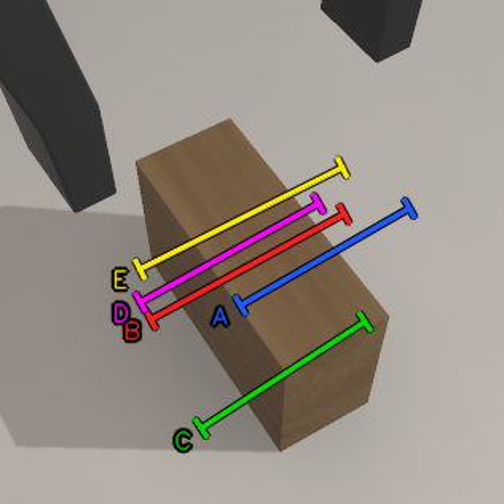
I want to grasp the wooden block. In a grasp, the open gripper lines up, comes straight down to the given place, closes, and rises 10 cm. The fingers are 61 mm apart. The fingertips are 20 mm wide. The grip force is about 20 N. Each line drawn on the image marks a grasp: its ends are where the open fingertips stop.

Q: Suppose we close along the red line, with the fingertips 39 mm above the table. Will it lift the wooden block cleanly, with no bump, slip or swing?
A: Yes
